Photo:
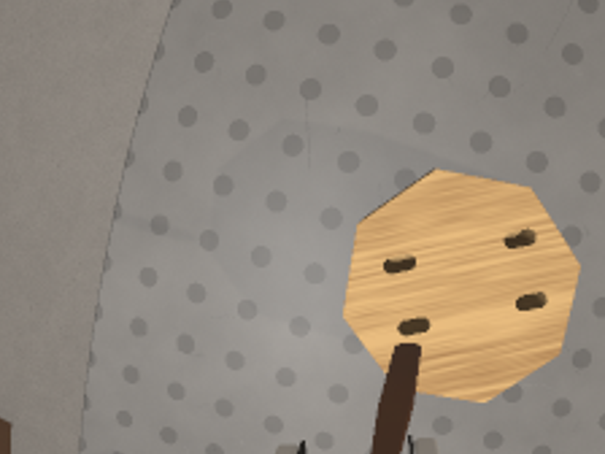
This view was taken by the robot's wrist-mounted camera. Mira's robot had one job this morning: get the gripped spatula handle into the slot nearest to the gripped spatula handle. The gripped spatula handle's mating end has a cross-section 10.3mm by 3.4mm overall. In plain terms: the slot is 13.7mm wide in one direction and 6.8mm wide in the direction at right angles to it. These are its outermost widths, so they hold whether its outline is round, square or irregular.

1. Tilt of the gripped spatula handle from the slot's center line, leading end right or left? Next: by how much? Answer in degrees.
Right, 3°
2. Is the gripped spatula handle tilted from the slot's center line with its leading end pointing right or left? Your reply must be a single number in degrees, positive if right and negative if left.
+3
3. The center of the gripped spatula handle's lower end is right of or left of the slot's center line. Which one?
Left
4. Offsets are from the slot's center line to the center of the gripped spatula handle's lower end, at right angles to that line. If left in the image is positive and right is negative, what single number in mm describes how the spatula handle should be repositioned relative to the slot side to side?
-2 mm
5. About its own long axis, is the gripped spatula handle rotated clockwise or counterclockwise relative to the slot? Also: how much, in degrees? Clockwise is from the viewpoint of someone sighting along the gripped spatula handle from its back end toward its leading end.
Clockwise, 10°
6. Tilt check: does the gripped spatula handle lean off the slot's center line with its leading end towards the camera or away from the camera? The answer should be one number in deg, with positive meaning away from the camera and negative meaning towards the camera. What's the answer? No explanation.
-1
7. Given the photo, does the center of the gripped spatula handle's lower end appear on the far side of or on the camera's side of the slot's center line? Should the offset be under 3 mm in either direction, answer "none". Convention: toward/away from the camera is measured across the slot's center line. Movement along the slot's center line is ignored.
none
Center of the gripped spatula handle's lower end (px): (408, 345)
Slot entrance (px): (413, 326)
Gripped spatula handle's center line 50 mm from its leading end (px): (398, 395)
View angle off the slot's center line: 15°
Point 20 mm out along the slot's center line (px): (413, 340)
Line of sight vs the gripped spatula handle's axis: 18°
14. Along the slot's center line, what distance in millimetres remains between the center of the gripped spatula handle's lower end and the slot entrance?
Hard to tell when looking along the axis: probably 11 to 37 mm. A side view would settle it.
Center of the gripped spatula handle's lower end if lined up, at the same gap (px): (413, 342)
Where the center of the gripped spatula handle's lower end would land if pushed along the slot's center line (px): (409, 329)
